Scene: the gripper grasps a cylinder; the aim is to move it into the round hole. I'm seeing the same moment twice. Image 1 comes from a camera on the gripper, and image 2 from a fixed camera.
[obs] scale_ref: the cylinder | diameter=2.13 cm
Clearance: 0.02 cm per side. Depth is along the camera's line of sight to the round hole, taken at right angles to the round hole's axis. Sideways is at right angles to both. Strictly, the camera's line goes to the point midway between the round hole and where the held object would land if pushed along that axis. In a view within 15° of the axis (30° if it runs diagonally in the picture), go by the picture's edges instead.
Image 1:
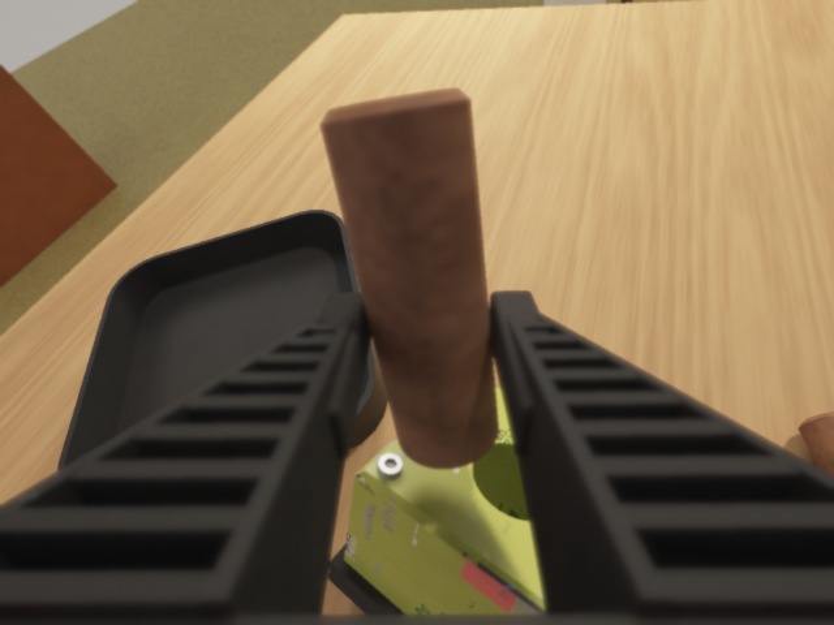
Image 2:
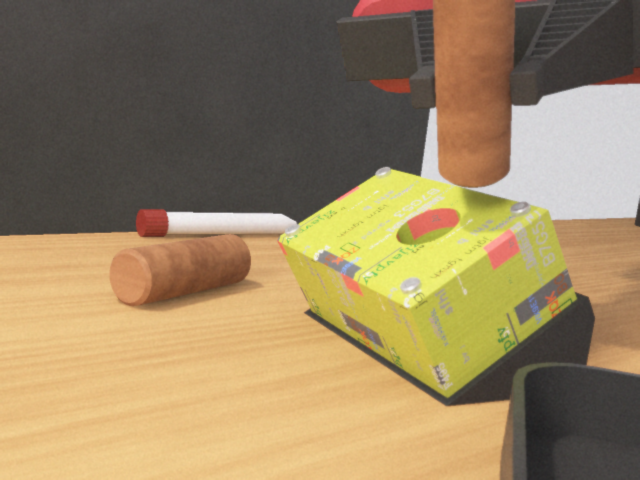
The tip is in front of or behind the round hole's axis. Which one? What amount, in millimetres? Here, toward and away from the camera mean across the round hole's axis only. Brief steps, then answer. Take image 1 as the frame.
Image 1: tip at [448, 432], round hole at [516, 478]
Image 2: tip at [473, 171], round hole at [428, 226]
Let g be the gap along the axis, d the offset away from image 1's camera, and s the offset to the right in image 1
s ≈ -17.1 mm
In image 1 it looks 1.5 mm out along the axis: 0.7 g + 0.71 d + 0.09 s = 1.5
In image 2 it looks 10.1 mm out along the axis: 0.9 g - 0.27 d + 0.35 s = 10.1
Solving: g = 14.8 mm, d = -10.3 mm
So: in front, 10.3 mm
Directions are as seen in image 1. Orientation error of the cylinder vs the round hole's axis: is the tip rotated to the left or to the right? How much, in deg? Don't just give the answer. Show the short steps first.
Tip at [448, 432]
50 mm back along its center line: [408, 192]
If it were straight, that would be at [513, 194]
The difference has a component of 93.2 px to the left
At about 6.32 px/mm, that's 93.2 / 6.32 = 14.7 mm
Its rear end leans asin(14.7 / 50) = 17° that way, so its tip points to the right
So: right, 17°
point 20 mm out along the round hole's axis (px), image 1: [542, 415]
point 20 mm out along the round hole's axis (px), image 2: [406, 171]
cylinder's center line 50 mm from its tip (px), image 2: [473, 9]
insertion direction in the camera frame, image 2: [0.38, 0.83, 0.41]
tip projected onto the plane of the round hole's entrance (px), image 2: [488, 213]
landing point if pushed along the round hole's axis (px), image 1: [435, 479]
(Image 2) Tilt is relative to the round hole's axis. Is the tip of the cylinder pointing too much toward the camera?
No
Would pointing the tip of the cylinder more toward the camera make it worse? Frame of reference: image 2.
No
